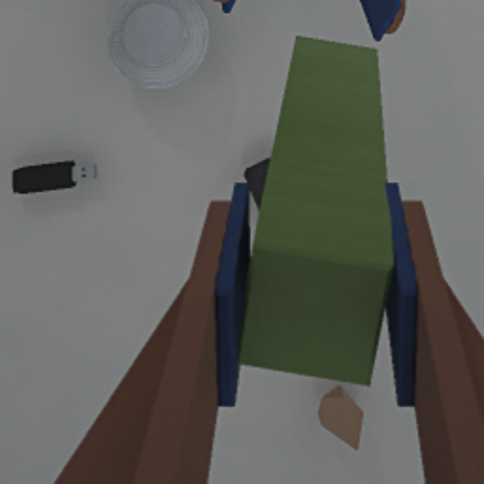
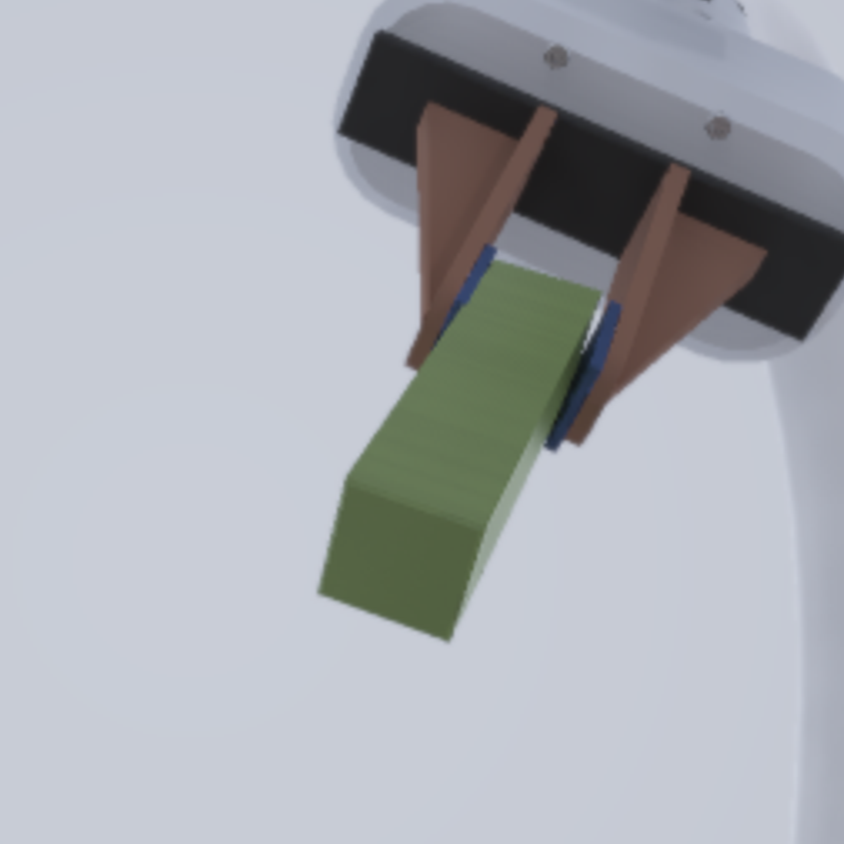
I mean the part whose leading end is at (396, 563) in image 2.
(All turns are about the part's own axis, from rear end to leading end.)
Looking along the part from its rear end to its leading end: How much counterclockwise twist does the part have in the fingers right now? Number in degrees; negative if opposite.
-9
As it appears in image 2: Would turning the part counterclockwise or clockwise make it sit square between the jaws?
clockwise
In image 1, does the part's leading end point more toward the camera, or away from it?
away
